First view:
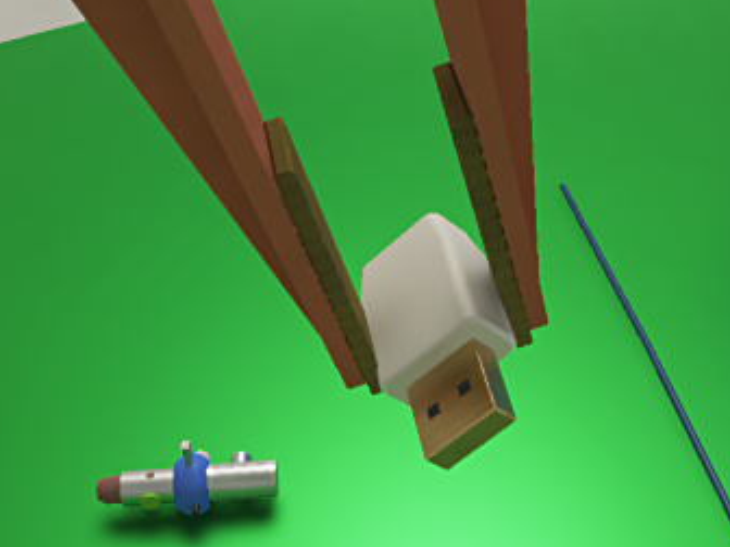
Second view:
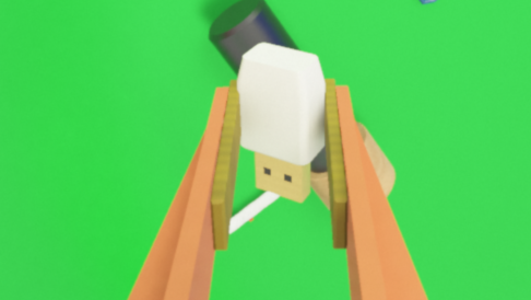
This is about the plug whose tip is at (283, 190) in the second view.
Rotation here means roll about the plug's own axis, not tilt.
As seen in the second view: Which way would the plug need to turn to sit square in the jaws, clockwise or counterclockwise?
counterclockwise
